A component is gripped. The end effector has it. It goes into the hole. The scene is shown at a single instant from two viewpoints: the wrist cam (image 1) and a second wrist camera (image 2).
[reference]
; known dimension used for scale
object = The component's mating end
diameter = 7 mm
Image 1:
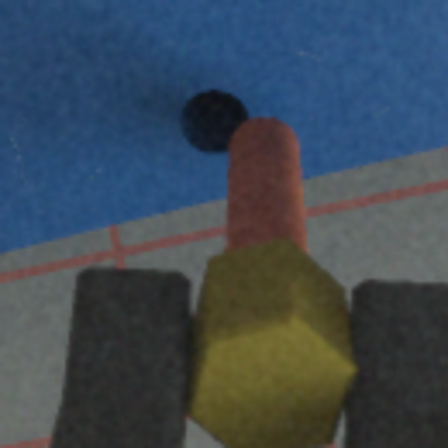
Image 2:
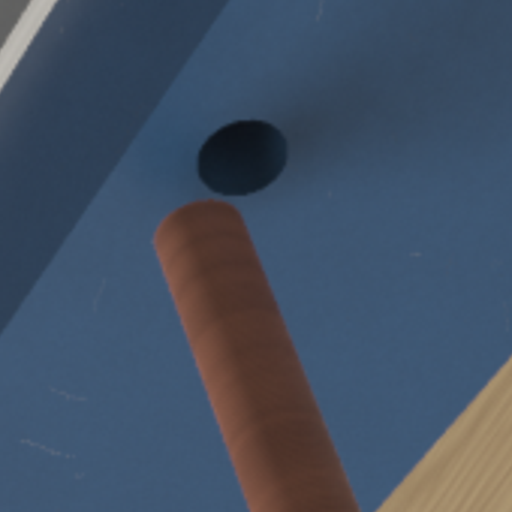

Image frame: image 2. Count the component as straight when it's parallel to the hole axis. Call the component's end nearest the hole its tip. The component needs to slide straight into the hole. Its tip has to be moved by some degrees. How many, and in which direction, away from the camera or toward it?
6 degrees, away from the camera.

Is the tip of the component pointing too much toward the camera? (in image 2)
Yes

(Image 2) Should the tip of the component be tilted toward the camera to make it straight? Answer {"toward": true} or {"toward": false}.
{"toward": false}

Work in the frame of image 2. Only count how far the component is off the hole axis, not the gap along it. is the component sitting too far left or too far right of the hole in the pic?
too far left

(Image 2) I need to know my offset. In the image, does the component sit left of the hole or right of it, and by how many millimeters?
Left of it, 5.1 mm

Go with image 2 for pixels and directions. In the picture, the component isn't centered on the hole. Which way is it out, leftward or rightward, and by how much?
Leftward, 5.1 mm

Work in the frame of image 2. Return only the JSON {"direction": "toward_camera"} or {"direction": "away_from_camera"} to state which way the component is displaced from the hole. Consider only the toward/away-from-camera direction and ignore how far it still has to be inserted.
{"direction": "away_from_camera"}

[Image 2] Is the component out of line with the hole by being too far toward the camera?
No
